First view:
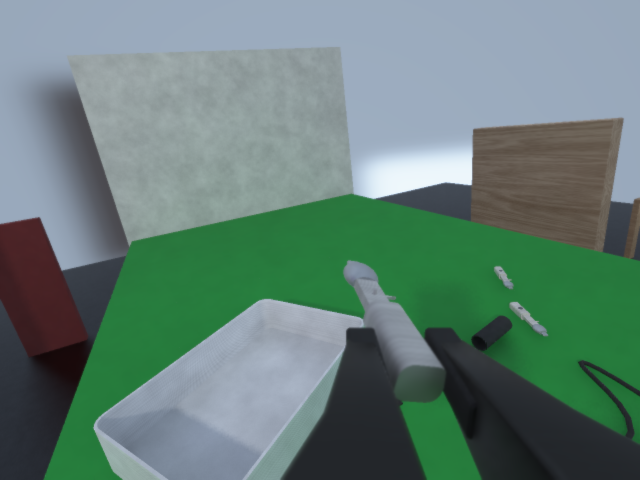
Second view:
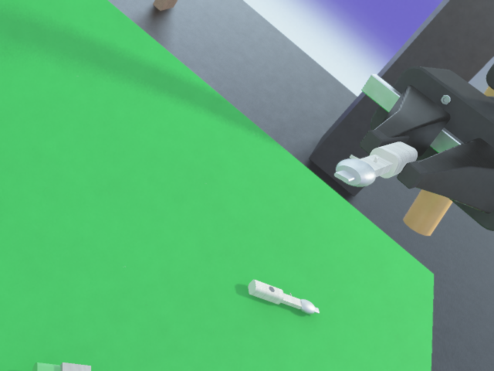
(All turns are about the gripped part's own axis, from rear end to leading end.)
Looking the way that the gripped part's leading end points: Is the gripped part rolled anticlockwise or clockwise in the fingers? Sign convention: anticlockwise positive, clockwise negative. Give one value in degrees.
-12

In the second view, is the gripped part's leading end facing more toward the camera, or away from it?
Toward

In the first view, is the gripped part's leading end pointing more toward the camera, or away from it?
Away

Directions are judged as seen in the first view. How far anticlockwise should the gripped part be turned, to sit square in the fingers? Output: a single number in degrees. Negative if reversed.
12
